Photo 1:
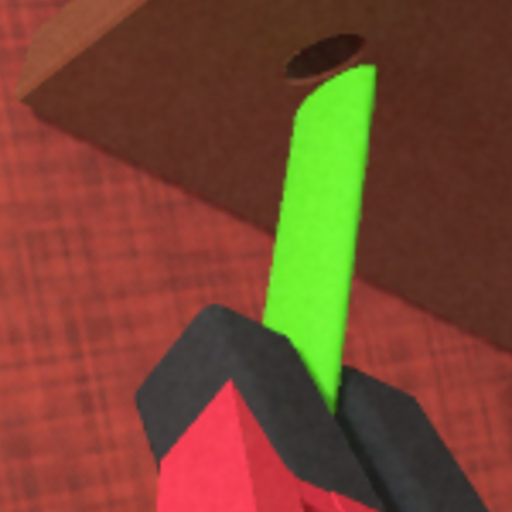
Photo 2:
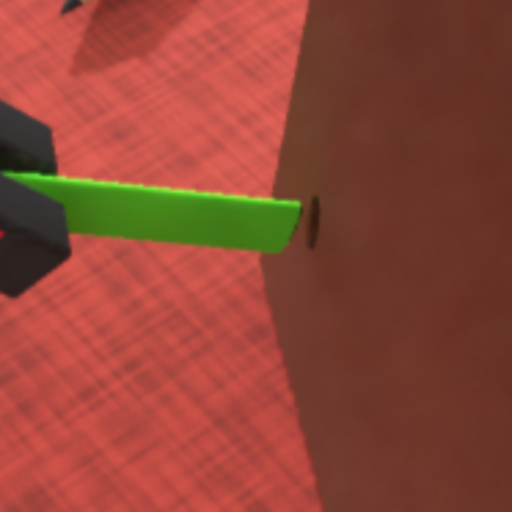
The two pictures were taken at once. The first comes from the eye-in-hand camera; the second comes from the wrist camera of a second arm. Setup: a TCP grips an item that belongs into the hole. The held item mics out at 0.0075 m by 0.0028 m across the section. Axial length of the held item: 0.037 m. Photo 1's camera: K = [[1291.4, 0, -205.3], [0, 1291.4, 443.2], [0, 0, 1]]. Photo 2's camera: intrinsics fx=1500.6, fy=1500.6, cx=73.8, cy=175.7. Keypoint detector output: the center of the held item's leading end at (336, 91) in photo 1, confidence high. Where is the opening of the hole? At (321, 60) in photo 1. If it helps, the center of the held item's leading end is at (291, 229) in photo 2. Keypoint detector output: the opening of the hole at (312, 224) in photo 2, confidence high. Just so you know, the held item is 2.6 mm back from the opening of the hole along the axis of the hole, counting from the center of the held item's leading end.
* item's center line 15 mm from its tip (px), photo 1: (313, 252)
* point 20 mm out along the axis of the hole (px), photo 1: (261, 302)
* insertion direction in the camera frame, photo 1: [0.31, -0.92, 0.23]
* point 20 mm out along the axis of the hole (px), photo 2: (119, 242)
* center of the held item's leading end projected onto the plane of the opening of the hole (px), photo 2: (316, 226)
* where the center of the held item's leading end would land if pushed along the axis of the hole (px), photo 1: (343, 61)
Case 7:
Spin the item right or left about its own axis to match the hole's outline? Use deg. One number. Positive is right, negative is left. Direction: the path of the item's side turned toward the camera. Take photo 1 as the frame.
0
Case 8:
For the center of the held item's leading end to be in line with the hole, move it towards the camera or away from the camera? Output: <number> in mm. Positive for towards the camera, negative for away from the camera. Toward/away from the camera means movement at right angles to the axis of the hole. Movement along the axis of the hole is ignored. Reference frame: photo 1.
0
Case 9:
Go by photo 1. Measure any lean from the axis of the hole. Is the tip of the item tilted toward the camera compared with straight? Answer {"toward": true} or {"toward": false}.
{"toward": false}
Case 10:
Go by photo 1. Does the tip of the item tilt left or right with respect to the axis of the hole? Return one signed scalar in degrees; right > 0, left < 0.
-4
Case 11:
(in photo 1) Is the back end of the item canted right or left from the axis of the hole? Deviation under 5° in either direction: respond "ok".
ok
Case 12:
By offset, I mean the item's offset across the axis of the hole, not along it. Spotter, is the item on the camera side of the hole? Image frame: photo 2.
Yes
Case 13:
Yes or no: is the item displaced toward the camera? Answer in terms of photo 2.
Yes
